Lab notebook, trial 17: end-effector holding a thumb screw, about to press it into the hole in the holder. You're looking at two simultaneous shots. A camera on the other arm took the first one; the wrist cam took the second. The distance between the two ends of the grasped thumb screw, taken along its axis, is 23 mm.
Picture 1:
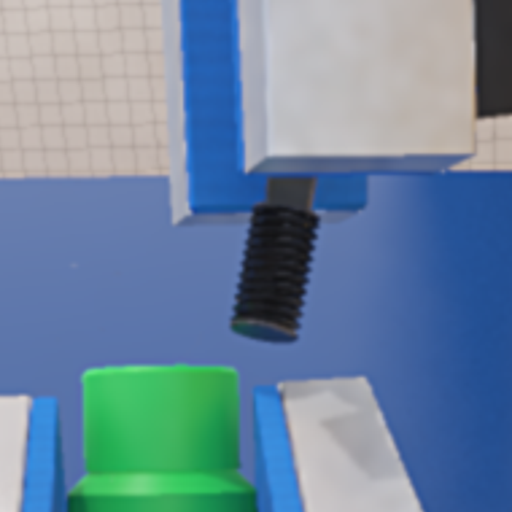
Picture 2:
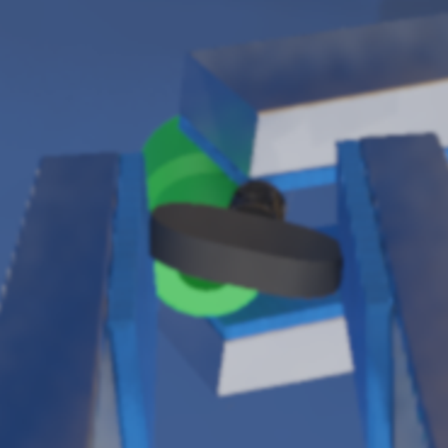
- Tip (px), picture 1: (263, 334)
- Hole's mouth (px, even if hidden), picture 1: (160, 370)
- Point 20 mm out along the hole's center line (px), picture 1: (156, 134)
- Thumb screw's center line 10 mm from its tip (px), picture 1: (285, 218)
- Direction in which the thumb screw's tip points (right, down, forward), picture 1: [-0.19, 0.97, -0.16]
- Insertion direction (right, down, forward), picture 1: [0.02, 1.00, -0.02]
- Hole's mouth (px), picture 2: (206, 263)
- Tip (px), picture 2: (258, 206)
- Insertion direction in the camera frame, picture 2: [-0.04, -0.45, 0.89]
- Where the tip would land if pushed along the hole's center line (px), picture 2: (257, 195)
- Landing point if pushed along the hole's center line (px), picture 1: (264, 365)

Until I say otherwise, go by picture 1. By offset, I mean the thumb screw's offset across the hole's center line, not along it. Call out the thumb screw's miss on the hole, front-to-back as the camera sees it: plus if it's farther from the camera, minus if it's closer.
-4.0 mm

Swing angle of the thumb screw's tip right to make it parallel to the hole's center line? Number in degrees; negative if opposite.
12

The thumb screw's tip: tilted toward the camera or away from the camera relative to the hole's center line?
Toward

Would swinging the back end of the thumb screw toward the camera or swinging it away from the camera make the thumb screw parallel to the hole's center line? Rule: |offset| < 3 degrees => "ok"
Toward

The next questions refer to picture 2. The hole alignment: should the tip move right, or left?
Left

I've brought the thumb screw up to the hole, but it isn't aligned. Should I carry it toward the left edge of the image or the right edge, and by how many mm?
The left edge, 5.6 mm

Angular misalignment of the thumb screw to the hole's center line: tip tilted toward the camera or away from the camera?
Away

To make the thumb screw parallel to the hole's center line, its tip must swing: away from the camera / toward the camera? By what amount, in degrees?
Toward, 13 degrees
